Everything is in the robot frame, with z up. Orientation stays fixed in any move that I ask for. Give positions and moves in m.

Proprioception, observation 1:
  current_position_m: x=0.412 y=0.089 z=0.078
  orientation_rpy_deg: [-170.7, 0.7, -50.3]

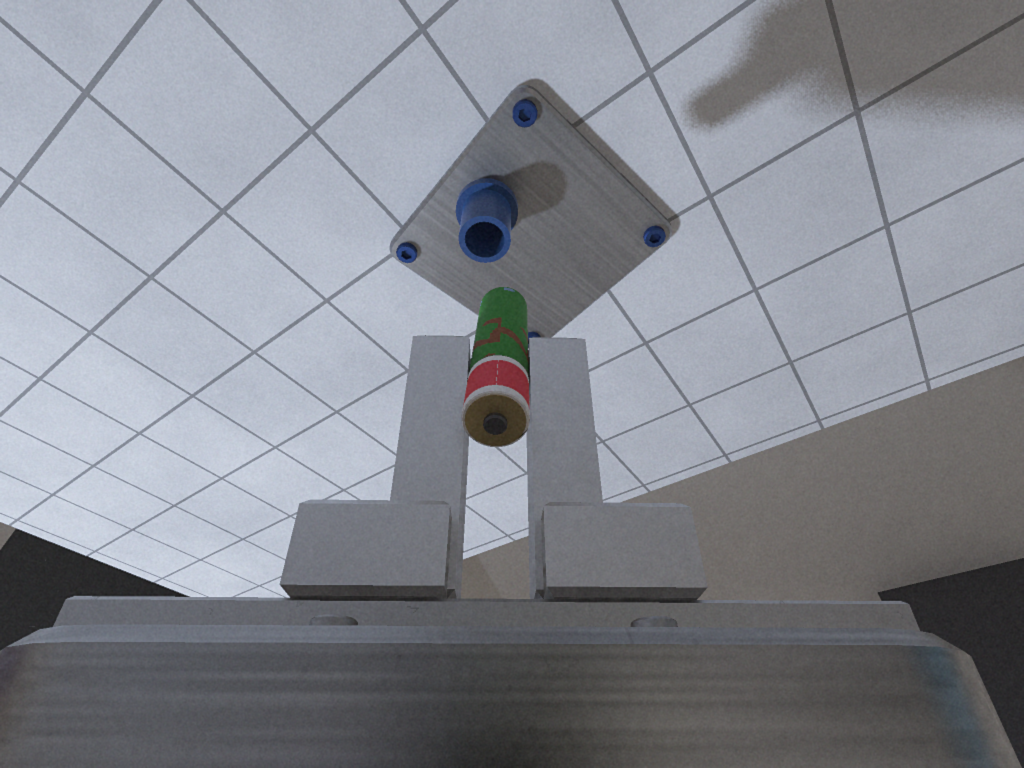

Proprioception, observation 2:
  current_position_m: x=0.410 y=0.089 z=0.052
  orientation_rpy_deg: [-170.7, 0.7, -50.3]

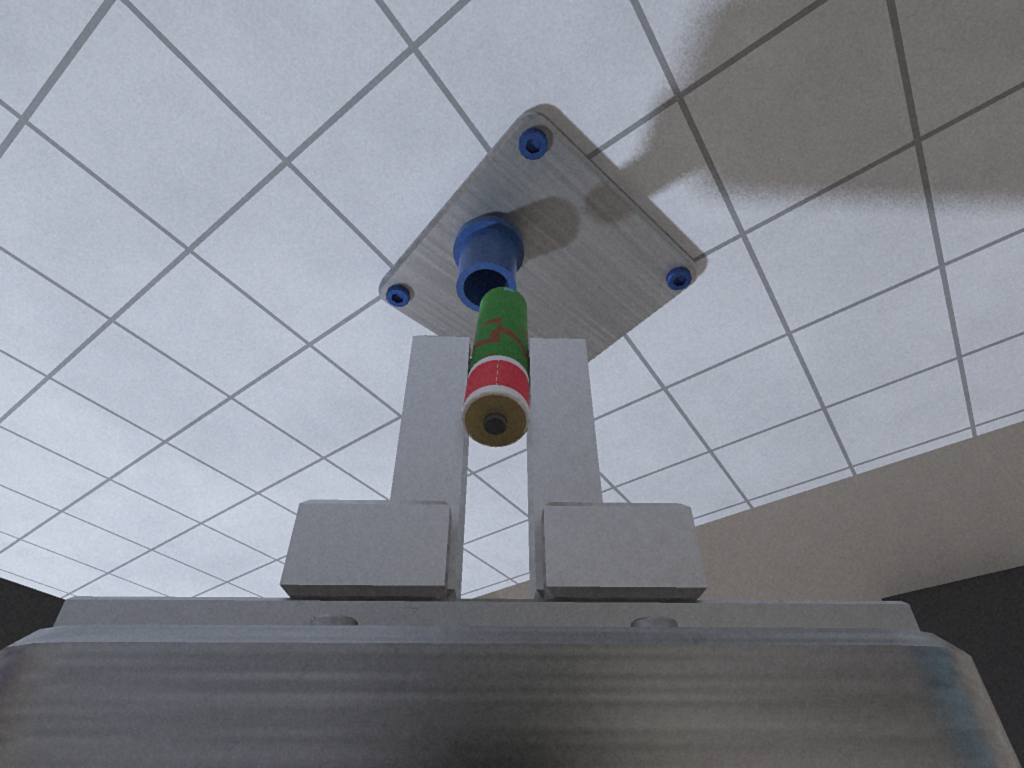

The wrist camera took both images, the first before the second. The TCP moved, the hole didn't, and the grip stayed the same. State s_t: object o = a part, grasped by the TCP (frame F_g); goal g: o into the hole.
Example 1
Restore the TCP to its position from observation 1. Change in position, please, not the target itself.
x=0.002 y=0.000 z=0.026
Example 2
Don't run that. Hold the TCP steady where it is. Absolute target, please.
x=0.410 y=0.089 z=0.052
